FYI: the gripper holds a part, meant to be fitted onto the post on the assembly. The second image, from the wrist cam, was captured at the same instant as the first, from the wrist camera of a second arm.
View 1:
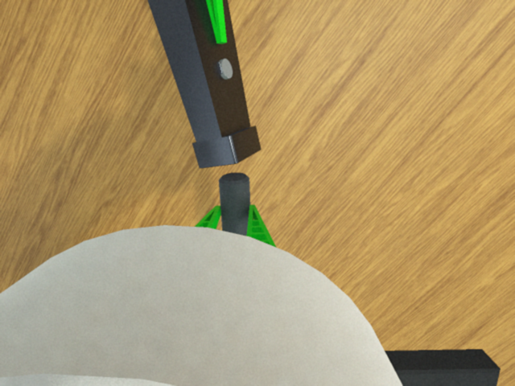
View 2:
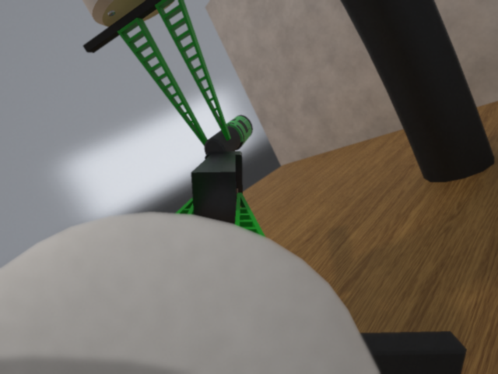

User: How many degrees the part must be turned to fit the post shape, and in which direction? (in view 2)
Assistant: 26° counterclockwise
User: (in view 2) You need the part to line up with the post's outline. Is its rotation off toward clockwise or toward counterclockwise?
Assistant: It's off toward clockwise.
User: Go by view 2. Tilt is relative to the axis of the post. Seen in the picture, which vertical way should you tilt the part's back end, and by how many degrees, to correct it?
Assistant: Down, 5°
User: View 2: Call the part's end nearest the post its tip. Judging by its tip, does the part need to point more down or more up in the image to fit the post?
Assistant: up
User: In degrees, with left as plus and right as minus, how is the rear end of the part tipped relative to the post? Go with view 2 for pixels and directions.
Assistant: -10°
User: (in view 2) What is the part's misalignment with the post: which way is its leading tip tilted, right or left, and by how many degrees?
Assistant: Left, 10 degrees
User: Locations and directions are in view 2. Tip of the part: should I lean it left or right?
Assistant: Right.
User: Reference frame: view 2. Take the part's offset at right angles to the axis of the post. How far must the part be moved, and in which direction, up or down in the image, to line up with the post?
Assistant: 13.6 mm up
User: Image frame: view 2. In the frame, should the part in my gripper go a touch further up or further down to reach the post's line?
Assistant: up
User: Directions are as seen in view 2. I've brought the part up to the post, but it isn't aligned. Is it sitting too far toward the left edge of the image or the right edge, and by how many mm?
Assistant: The right edge, 9.6 mm
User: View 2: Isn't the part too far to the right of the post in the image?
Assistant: Yes
